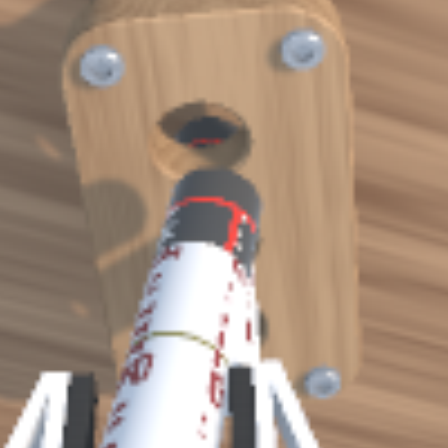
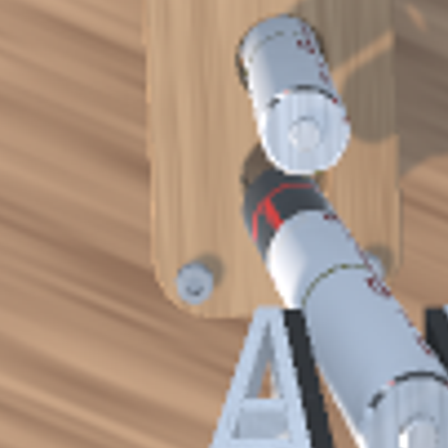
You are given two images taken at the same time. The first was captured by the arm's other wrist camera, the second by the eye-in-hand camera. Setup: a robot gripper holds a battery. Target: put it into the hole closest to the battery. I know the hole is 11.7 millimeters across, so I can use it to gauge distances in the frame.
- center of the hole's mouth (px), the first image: [200, 144]
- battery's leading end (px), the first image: [217, 200]
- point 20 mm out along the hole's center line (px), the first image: [201, 260]
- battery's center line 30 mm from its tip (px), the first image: [168, 412]
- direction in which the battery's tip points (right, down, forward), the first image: [0.15, -0.49, 0.86]
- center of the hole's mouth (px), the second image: [286, 178]
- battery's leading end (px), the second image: [280, 205]
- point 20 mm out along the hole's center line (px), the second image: [306, 255]
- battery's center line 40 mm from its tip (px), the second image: [399, 403]
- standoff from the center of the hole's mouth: 9.4 mm
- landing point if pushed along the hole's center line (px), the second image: [273, 172]
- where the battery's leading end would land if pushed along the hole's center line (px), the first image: [215, 149]

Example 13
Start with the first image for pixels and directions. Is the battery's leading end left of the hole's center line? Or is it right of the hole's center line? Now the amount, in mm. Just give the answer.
right, 1.9 mm

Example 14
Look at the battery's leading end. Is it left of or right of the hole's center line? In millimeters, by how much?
right, 1.9 mm

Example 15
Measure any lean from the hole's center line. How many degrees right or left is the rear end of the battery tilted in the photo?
10° left.

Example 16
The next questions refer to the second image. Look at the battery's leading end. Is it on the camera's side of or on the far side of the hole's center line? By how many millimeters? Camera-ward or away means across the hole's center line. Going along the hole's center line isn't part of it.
camera's side, 1.4 mm

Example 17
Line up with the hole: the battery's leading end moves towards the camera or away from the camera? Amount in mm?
away, 1.4 mm

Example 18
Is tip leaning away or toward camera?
toward

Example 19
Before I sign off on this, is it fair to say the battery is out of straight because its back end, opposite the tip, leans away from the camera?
Yes

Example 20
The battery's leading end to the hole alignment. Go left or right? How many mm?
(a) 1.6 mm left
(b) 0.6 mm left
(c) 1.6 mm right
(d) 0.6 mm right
c

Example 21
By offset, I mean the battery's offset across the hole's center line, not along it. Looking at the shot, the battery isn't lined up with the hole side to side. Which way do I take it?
Right
